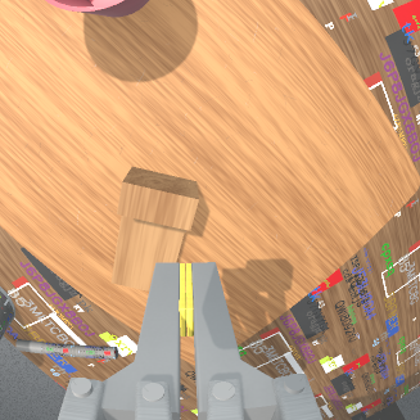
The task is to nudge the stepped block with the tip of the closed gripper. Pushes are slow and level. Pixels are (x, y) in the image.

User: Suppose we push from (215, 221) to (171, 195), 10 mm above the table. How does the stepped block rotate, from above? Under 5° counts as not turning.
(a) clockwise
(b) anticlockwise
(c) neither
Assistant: b
